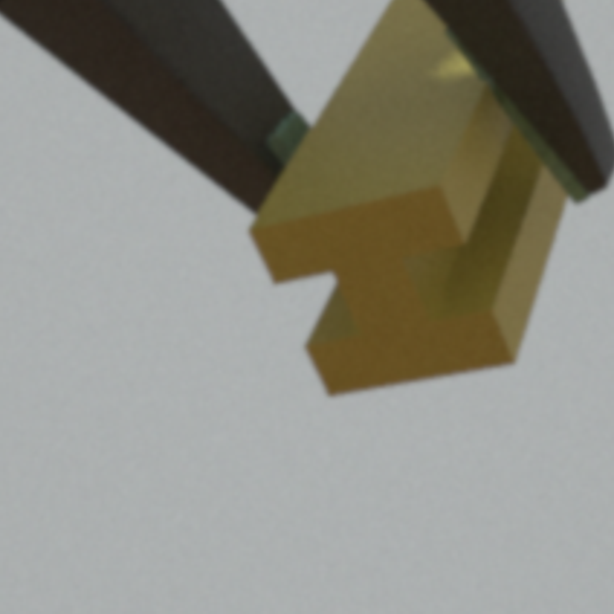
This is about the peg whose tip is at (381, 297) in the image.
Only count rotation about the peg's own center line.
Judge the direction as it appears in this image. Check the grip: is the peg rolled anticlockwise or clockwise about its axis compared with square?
clockwise
